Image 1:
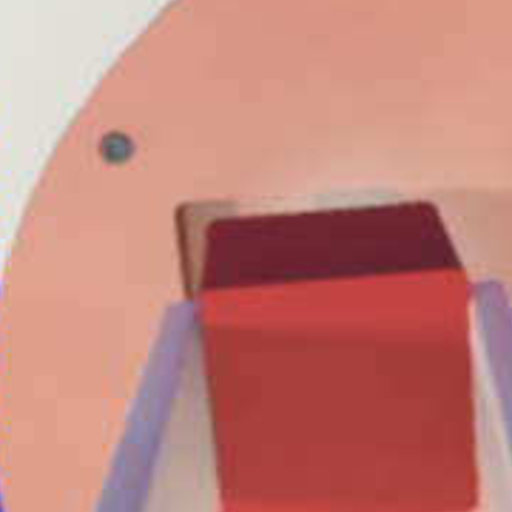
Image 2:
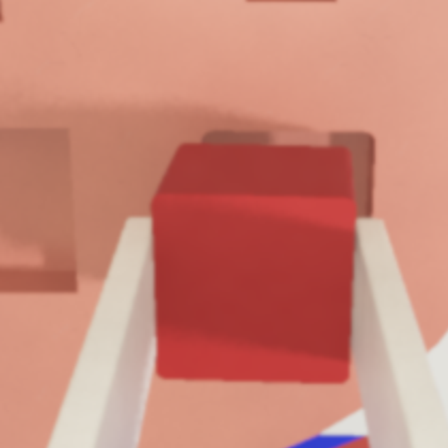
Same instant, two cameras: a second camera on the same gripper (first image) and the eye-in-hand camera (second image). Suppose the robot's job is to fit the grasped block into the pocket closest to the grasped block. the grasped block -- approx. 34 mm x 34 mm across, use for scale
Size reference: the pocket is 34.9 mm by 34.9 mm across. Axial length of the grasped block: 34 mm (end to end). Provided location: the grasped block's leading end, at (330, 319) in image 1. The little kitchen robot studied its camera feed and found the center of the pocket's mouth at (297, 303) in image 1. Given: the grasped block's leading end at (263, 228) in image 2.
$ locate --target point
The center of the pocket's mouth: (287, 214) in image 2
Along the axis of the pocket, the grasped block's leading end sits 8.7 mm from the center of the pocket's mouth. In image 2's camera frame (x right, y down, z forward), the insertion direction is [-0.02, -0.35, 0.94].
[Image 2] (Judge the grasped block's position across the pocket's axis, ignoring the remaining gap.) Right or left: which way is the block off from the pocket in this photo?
It's off to the left.
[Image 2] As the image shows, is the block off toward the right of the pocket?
No
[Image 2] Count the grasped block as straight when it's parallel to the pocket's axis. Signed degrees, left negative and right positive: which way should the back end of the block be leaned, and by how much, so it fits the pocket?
+3.2°
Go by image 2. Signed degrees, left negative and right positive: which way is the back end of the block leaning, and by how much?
-3.2°
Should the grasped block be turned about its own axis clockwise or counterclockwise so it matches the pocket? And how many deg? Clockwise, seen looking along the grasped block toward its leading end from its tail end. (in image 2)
0.0°
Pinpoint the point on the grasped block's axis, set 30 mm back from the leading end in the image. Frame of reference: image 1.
(341, 393)
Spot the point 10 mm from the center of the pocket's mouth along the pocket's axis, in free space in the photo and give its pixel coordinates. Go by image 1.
(295, 325)
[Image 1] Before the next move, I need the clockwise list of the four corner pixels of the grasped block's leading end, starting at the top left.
(204, 219), (437, 199), (449, 414), (227, 434)
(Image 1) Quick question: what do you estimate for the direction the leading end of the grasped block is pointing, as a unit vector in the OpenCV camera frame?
[-0.07, -0.35, 0.94]
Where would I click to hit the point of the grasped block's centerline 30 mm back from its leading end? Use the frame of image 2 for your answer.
(254, 282)
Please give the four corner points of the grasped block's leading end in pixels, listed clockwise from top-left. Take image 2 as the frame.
(175, 142), (351, 146), (346, 309), (179, 305)
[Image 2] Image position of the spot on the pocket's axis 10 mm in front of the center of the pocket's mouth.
(289, 229)
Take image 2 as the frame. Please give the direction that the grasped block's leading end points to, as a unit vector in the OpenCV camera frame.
[0.04, -0.35, 0.94]
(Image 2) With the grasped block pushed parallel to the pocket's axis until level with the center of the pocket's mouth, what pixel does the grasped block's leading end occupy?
(262, 214)
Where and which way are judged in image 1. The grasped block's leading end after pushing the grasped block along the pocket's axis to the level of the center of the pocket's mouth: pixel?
(330, 300)
